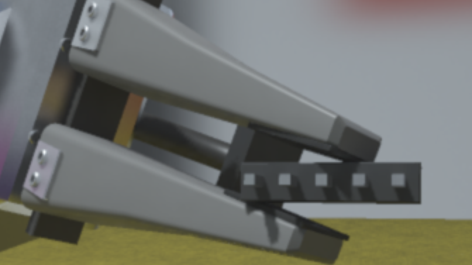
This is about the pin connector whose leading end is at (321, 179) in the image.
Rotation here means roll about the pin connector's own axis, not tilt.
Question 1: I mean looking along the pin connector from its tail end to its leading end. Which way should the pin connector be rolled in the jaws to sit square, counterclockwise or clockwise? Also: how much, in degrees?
Counterclockwise, 20 degrees
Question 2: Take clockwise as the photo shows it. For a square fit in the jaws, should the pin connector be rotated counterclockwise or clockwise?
Clockwise
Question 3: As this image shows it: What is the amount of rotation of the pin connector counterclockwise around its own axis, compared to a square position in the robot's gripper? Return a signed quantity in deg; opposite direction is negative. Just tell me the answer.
+20
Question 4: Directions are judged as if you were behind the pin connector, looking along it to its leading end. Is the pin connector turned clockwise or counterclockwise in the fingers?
Clockwise
